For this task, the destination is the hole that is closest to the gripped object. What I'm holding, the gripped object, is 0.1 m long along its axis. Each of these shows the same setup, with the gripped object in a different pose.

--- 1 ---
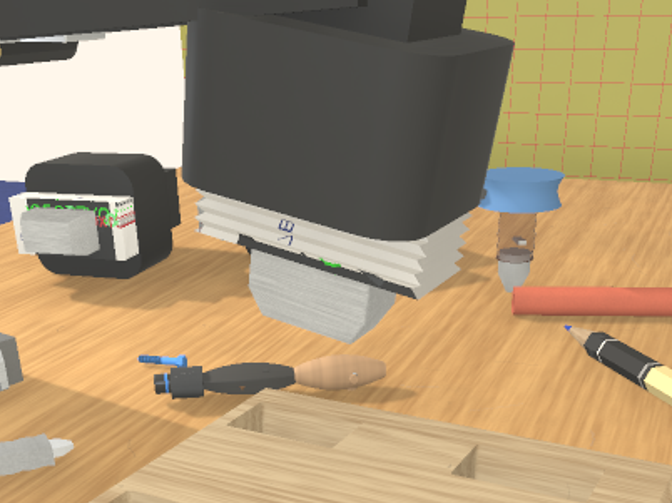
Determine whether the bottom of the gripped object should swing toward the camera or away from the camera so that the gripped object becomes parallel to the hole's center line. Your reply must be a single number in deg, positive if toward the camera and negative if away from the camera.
5
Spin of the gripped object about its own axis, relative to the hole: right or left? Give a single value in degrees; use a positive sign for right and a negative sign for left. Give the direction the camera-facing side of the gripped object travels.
1
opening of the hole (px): (295, 423)

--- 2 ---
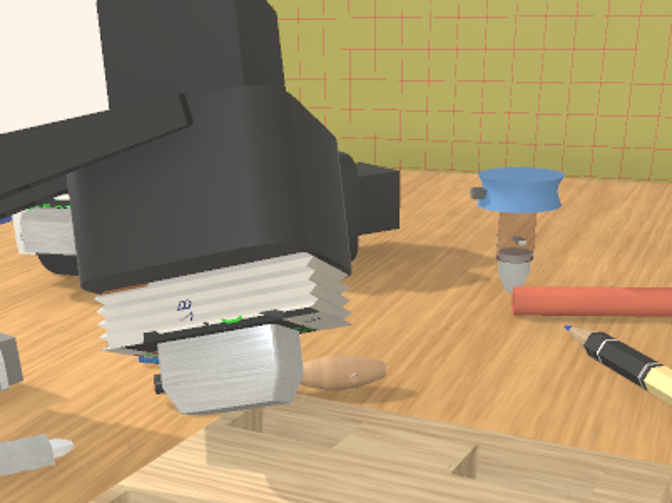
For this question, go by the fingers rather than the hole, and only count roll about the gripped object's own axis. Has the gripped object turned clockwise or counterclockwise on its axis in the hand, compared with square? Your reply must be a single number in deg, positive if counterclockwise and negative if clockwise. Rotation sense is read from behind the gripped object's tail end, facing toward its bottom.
-3
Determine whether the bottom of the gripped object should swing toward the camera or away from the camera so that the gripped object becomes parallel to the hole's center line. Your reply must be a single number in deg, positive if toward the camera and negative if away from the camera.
-27
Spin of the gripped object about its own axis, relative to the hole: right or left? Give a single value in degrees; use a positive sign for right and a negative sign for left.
11
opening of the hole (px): (295, 423)

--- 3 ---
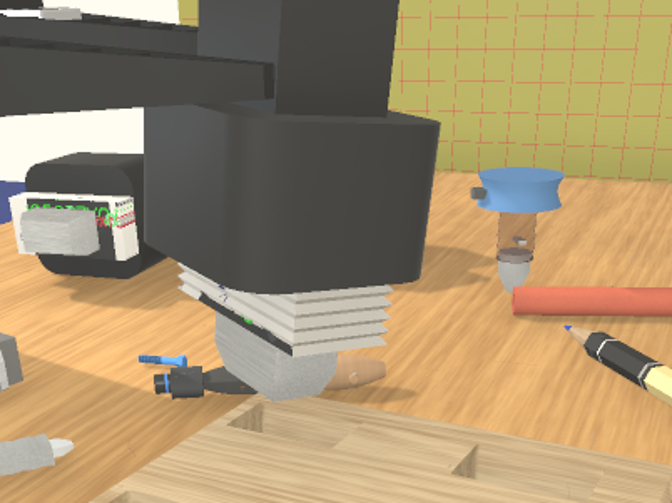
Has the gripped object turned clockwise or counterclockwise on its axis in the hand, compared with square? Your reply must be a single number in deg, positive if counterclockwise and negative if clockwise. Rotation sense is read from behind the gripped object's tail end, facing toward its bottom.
-28
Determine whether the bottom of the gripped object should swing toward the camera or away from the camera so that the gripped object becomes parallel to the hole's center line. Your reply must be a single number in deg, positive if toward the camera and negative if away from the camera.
-1
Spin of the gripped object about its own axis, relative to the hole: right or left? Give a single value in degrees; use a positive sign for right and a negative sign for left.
-28
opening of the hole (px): (295, 423)

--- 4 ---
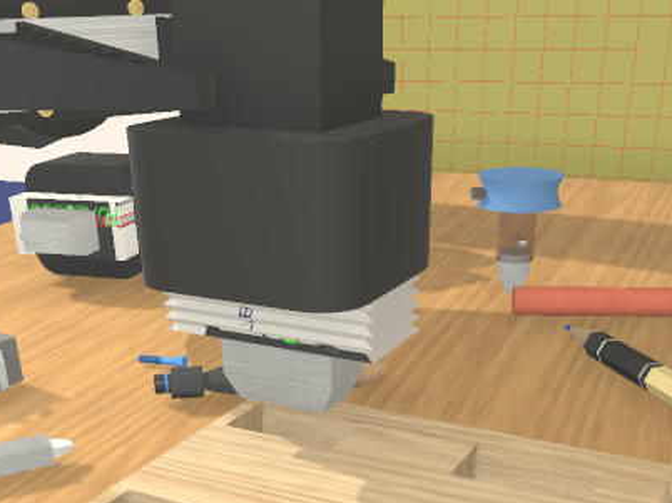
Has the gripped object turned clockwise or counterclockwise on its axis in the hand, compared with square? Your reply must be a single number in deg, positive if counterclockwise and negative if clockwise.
29
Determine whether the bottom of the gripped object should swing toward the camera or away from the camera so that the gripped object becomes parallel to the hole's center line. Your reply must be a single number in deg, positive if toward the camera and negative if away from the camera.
0
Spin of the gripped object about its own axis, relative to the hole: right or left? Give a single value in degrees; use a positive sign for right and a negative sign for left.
0
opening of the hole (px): (295, 423)

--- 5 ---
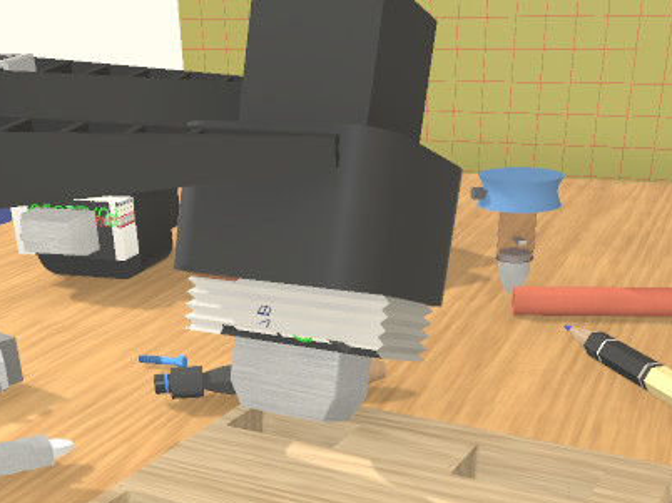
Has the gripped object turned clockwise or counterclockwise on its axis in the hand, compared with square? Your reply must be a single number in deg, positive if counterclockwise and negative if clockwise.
-20
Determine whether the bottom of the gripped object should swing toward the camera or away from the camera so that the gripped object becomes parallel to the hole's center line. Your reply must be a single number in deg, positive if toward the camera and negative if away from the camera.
-17
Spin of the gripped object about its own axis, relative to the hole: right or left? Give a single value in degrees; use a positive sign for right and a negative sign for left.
-2
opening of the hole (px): (295, 423)

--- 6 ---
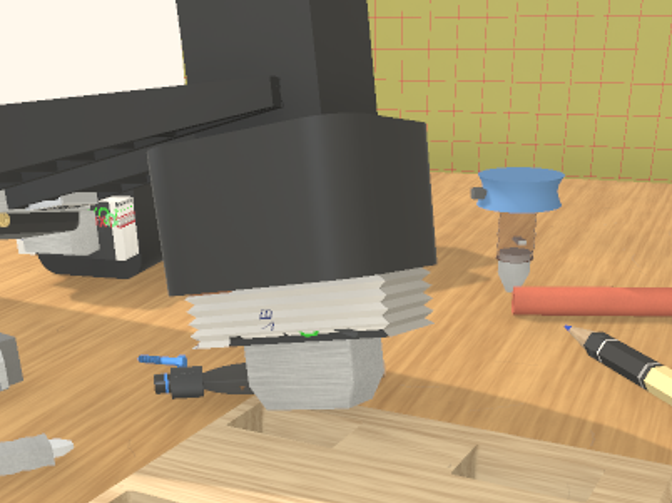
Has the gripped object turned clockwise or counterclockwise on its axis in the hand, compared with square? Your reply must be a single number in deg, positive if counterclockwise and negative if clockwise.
0
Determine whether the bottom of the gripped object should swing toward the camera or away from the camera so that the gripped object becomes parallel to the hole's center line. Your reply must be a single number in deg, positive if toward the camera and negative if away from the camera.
-14
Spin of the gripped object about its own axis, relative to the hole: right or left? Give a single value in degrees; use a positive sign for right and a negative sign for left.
0
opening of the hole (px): (295, 423)
